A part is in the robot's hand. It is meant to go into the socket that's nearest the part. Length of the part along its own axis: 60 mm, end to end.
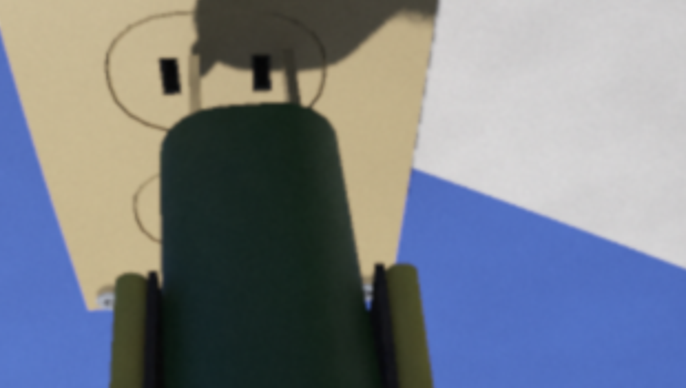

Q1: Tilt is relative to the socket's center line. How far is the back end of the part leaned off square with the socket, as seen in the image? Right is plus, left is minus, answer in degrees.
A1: 3°
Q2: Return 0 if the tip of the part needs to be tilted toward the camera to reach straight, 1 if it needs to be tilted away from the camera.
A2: 0
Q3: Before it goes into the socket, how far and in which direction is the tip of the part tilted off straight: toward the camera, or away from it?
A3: 6° away from the camera
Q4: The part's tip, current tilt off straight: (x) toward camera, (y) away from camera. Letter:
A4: y
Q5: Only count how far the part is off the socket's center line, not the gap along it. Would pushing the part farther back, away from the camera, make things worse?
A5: No
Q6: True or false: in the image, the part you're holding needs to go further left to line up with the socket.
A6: True
